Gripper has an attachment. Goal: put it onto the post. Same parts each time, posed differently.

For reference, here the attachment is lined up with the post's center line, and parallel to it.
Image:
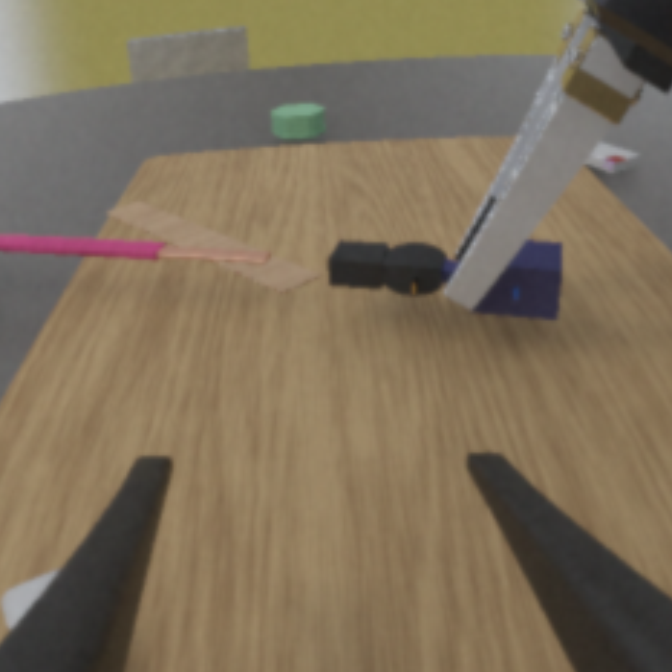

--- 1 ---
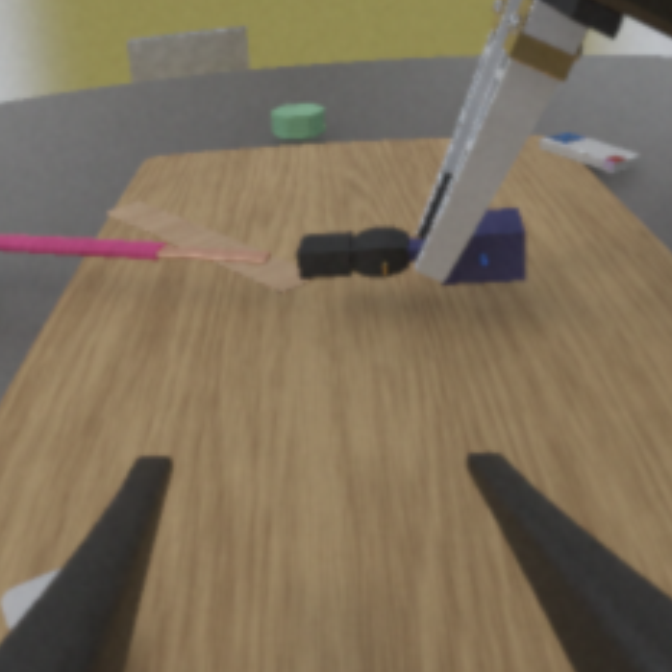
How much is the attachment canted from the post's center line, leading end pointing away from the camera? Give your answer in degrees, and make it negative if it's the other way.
-5

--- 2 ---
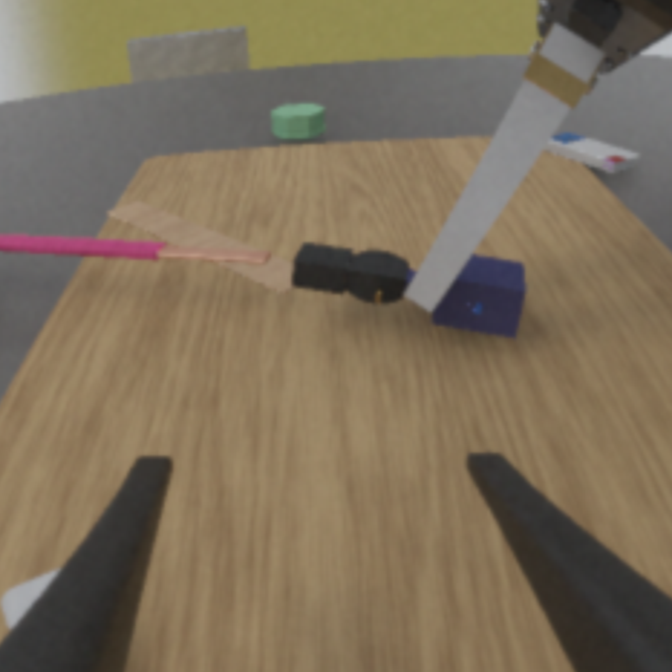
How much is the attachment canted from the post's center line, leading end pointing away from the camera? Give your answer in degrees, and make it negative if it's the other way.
-7
